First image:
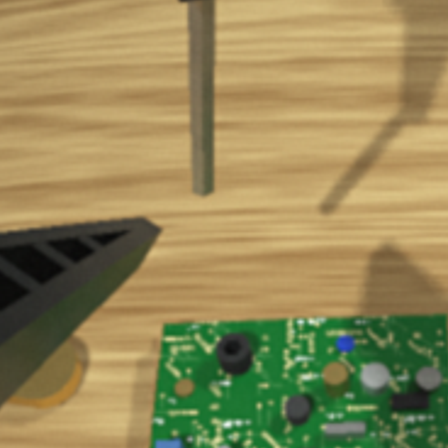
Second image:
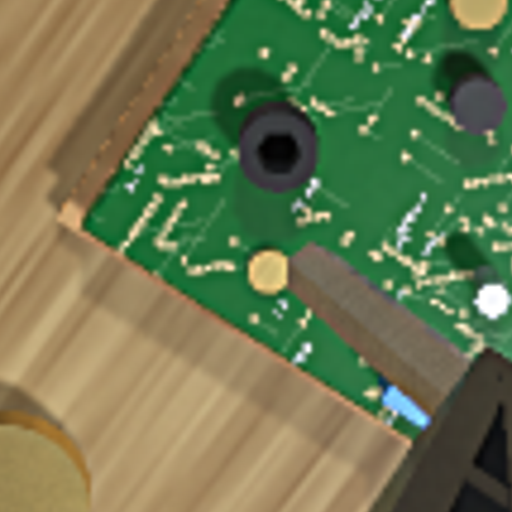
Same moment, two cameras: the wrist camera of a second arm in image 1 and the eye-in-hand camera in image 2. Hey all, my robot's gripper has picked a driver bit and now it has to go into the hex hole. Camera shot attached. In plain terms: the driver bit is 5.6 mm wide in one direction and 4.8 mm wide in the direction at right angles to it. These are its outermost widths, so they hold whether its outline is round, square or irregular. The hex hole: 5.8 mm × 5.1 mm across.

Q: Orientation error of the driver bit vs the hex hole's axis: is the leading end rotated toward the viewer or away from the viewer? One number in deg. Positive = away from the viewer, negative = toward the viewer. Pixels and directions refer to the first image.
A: 9
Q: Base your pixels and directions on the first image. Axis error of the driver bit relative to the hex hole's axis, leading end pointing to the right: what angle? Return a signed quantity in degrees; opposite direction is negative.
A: -8
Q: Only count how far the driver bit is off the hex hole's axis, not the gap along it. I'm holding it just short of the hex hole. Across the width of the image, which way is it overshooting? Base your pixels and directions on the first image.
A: To the right.
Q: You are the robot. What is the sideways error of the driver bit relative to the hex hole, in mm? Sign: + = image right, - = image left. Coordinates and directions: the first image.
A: +4.5 mm
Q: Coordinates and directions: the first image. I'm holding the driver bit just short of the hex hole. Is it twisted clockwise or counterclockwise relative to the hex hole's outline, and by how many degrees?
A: Clockwise, 24 degrees.
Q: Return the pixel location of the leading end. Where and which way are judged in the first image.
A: [203, 188]
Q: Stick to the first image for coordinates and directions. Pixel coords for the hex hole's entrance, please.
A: [232, 347]
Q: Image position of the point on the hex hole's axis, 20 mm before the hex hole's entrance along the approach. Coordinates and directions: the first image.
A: [219, 308]
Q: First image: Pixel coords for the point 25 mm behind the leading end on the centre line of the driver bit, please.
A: [202, 117]
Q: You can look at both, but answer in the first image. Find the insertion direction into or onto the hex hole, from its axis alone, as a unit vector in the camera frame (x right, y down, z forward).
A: [0.03, 0.48, 0.88]
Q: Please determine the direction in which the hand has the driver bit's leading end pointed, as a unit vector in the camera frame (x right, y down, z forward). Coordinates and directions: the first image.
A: [-0.16, 0.38, 0.91]
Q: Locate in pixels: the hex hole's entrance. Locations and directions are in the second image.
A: [278, 153]
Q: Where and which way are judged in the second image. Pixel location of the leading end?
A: [312, 271]
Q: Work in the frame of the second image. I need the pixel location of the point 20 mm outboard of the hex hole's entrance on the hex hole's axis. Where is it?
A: [280, 191]
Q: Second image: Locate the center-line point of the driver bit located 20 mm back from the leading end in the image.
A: [362, 313]
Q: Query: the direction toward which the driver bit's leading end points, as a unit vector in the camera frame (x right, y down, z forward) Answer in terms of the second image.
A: [-0.29, -0.21, 0.93]
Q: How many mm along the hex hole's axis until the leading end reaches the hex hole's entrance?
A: 67.5 mm
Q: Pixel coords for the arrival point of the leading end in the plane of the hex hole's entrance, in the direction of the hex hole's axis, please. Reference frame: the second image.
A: [298, 120]
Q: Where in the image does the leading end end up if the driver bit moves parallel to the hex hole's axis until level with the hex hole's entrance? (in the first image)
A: [248, 346]
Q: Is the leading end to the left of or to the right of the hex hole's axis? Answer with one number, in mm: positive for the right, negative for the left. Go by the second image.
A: 2.6
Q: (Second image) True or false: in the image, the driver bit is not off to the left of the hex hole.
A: True
